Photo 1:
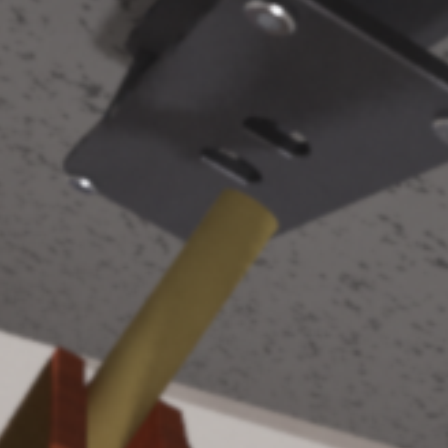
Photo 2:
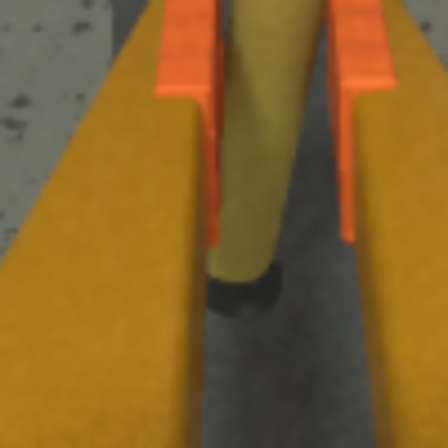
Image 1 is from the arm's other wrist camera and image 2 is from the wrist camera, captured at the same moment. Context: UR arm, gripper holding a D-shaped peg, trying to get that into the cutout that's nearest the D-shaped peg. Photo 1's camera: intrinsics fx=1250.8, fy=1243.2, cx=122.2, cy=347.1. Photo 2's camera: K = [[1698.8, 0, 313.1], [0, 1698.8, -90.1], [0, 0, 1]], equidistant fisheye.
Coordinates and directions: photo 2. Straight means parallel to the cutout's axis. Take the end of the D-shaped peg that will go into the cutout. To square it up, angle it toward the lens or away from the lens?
Away from the lens

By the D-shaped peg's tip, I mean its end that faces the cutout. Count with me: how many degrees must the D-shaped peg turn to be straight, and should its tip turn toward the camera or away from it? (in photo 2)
2 degrees, away from the camera.

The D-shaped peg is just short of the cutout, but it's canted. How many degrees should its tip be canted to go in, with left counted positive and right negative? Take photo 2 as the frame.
-8°

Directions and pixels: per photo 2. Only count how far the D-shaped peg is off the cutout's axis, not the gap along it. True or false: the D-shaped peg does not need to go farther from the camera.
False

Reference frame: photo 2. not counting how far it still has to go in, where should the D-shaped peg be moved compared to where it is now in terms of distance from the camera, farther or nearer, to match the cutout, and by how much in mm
farther, 3.6 mm
